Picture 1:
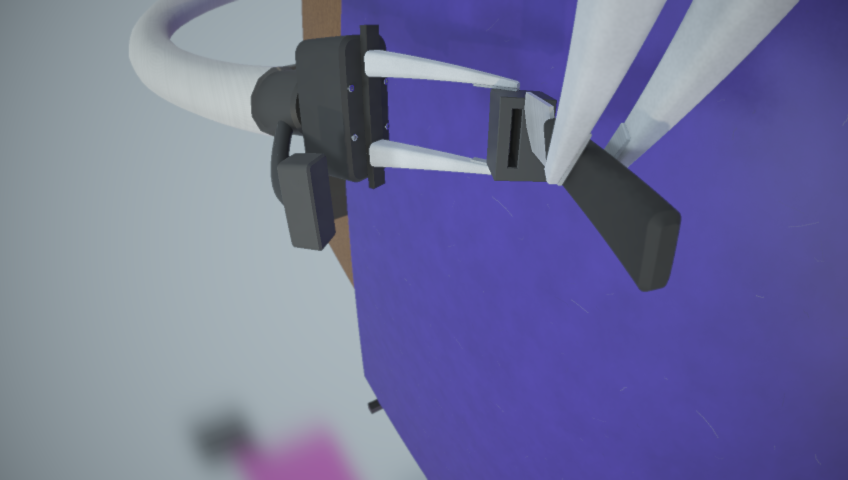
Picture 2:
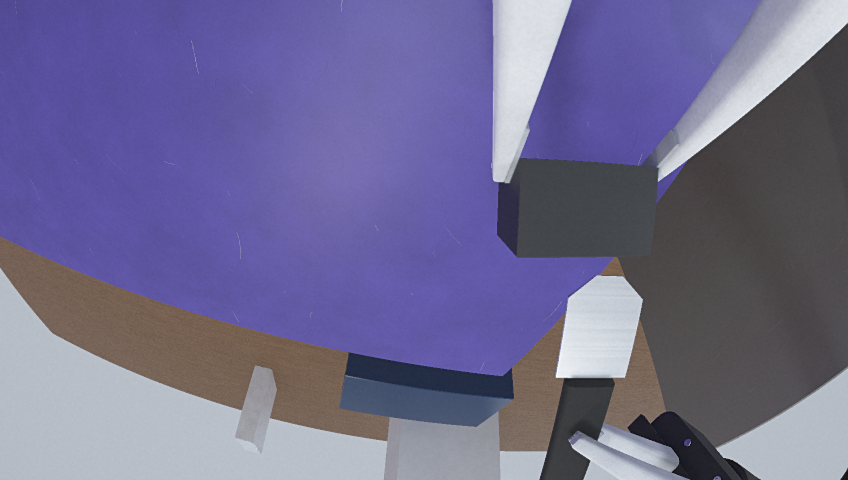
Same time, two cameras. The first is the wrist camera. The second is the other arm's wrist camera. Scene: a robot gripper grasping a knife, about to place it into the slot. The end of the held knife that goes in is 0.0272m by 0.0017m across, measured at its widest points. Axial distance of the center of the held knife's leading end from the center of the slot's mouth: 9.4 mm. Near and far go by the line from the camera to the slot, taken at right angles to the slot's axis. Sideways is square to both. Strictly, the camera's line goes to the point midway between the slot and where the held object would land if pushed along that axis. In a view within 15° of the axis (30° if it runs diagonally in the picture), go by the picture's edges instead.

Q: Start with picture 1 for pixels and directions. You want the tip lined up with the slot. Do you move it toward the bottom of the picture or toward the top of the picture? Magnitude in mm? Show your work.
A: Tip at (526, 117), slot at (515, 139)
Gap along the axis ≈ 9.4 mm
Pushed straight in, it lands at (521, 113)
Its miss has a component of 26.0 px toward the top of the picture
Scale that way ≈ 1.97 px/mm
Offset = 26.0 / 1.97 = 13.2 mm
Answer: Down, 13.2 mm

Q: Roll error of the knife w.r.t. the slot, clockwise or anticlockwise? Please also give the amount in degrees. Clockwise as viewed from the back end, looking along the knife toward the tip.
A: Anticlockwise, 11 degrees

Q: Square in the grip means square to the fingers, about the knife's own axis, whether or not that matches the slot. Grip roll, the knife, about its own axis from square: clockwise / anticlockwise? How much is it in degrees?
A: Anticlockwise, 11 degrees

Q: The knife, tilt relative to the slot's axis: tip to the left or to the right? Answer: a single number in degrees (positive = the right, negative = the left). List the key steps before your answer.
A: Tip at (526, 117)
50 mm back along its center line: (563, 151)
If it were straight, that would be at (563, 151)
The difference has a component of 0.0 px to the left
At about 2.7 px/mm, that's 0.0 / 2.7 = 0.0 mm
Its back end leans asin(0.0 / 50) = 0° that way
Answer: 0

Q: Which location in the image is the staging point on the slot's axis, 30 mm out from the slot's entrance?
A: (531, 159)

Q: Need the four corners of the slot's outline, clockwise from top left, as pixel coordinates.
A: (512, 109), (522, 109), (517, 167), (508, 167)

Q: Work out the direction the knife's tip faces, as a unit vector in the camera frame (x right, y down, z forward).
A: [0.00, -0.52, 0.85]

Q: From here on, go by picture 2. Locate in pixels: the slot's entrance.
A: (579, 249)

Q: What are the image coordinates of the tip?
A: (609, 275)

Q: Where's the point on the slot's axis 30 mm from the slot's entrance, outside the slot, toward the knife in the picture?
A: (568, 336)

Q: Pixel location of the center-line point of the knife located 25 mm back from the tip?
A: (598, 342)

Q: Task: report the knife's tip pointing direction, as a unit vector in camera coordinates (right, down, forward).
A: [0.00, -0.97, -0.23]

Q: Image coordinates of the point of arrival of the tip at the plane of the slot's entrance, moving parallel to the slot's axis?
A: (613, 248)
